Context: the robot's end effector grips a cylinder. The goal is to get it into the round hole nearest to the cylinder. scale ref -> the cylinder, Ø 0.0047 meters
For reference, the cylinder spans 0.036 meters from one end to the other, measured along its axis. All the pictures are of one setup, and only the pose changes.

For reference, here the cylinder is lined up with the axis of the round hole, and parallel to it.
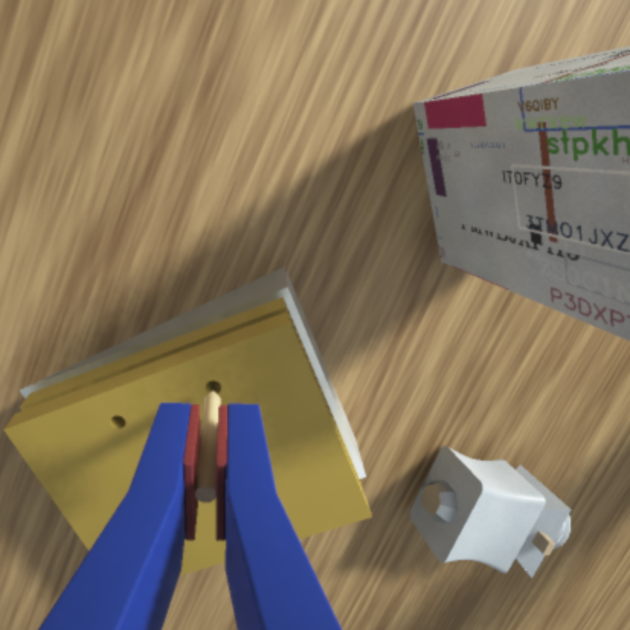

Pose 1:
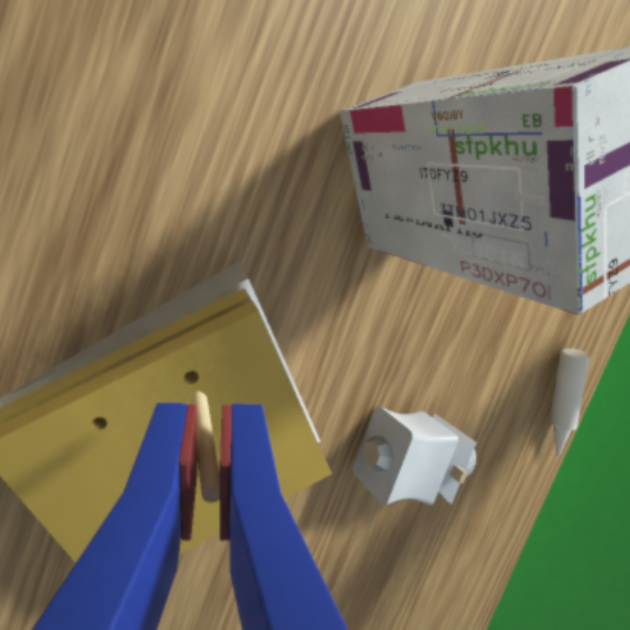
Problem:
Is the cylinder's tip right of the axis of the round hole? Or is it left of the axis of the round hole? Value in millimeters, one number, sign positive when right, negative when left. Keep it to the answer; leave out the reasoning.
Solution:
1
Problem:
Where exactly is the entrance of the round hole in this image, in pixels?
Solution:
(191, 377)
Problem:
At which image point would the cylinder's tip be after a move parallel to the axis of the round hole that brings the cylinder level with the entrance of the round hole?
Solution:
(191, 369)
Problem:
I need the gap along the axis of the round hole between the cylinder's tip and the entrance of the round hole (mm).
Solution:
13 mm

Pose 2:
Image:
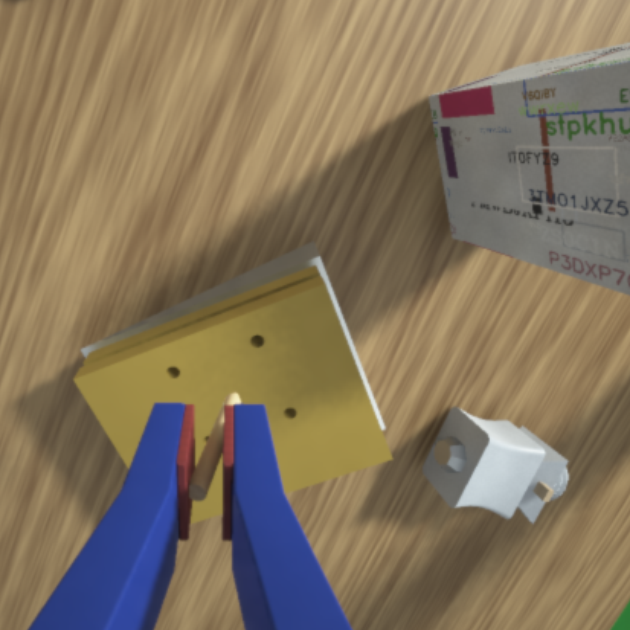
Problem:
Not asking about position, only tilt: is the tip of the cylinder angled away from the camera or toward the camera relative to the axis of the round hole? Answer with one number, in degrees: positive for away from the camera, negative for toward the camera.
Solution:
0.9
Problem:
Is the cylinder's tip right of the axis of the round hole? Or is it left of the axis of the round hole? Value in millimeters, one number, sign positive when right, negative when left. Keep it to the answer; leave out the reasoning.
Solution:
-8
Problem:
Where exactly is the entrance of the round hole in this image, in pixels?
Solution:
(257, 341)
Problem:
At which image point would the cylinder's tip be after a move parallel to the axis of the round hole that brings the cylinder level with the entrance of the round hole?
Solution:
(234, 349)
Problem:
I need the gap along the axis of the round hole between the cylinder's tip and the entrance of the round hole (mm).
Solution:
27 mm

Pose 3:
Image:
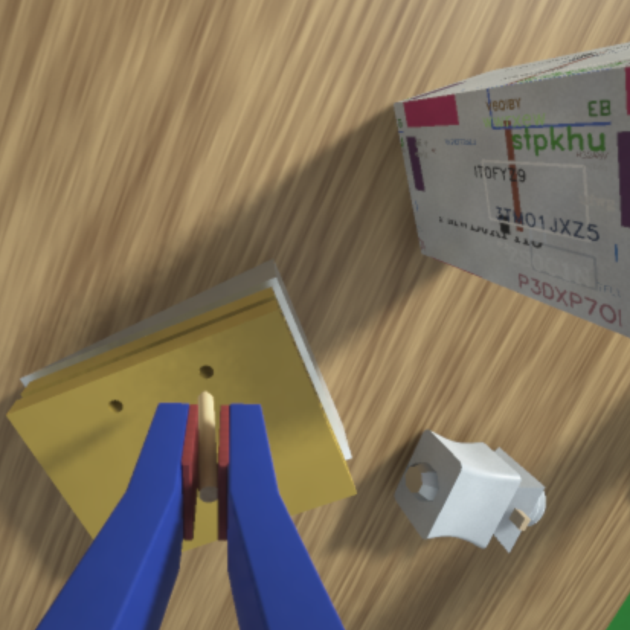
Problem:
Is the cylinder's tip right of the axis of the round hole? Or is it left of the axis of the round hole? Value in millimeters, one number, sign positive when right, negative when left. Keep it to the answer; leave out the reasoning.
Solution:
0
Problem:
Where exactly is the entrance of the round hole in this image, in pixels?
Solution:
(206, 372)
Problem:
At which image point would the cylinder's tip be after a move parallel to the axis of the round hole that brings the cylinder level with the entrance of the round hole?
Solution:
(206, 372)
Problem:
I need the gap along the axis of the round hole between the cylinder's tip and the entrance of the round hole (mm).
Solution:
12 mm

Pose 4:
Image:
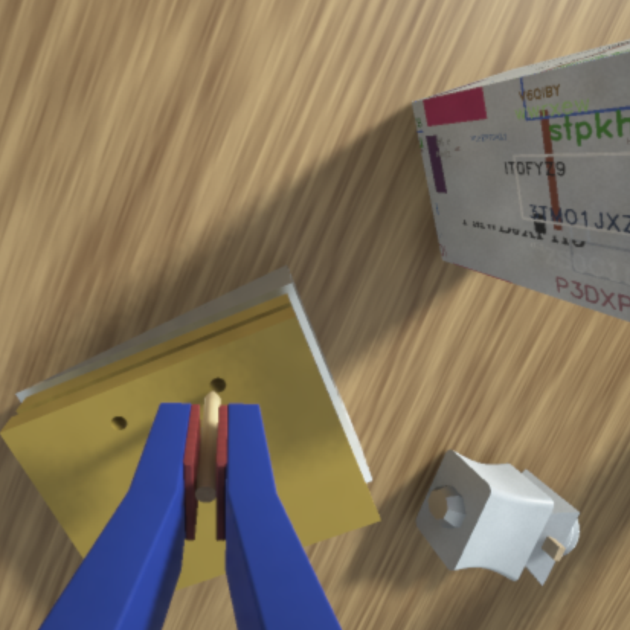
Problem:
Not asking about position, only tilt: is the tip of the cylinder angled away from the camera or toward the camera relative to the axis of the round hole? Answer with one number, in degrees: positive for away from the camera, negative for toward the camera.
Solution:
-2.6
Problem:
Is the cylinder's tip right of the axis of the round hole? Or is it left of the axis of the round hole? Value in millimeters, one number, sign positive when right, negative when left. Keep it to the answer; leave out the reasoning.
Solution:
-1
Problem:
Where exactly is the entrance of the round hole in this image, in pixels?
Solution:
(217, 385)
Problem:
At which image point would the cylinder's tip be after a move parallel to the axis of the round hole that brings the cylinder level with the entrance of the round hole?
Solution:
(212, 393)
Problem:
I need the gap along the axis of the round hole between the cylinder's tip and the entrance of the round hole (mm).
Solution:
0 mm

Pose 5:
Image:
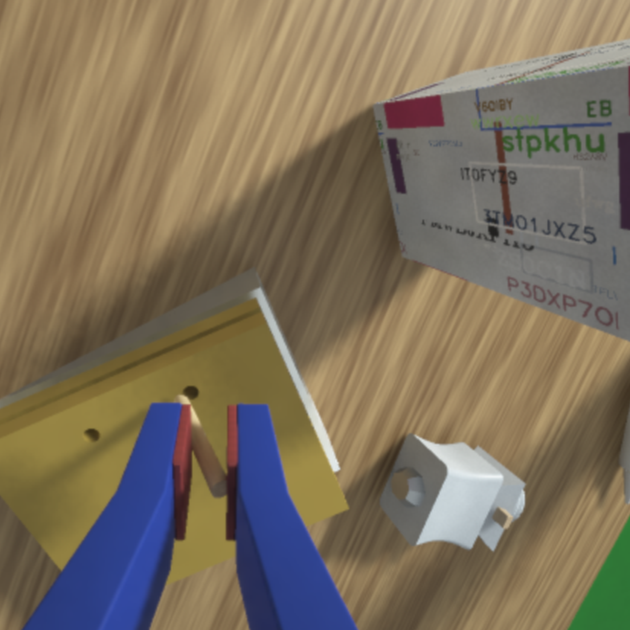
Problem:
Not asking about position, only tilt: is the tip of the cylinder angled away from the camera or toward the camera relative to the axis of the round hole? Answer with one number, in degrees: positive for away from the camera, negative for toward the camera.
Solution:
0.9
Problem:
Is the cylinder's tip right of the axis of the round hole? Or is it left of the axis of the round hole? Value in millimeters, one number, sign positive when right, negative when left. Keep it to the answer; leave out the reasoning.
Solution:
-4
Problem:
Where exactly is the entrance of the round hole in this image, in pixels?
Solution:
(190, 392)
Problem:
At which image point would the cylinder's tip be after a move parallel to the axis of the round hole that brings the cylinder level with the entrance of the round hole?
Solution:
(178, 394)
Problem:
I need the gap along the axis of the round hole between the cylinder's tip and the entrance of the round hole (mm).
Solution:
2 mm

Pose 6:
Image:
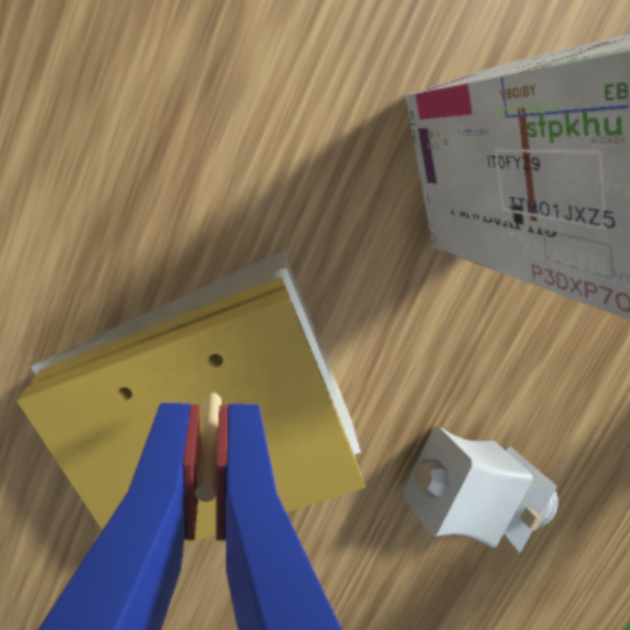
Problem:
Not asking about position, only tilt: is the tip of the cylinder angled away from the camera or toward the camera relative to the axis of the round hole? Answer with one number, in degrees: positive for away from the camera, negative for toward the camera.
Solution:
0.7
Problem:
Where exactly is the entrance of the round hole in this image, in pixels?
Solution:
(215, 360)
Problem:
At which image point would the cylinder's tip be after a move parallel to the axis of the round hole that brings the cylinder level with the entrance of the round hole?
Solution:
(215, 371)
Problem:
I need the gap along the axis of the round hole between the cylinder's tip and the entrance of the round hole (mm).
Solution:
13 mm

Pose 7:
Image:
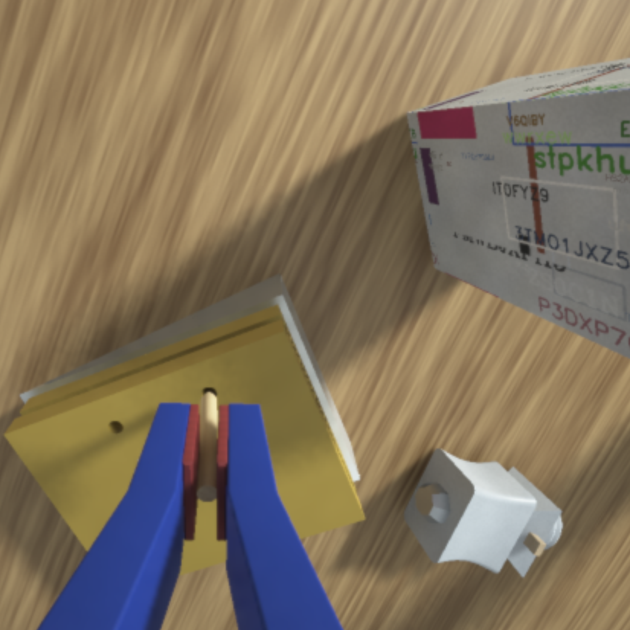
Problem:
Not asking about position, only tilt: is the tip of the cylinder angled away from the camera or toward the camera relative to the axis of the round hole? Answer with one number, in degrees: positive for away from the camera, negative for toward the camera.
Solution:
1.3
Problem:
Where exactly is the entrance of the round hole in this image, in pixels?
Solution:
(209, 393)
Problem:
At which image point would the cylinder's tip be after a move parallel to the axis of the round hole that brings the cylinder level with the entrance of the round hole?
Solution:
(209, 384)
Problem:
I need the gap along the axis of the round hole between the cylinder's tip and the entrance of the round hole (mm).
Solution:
5 mm
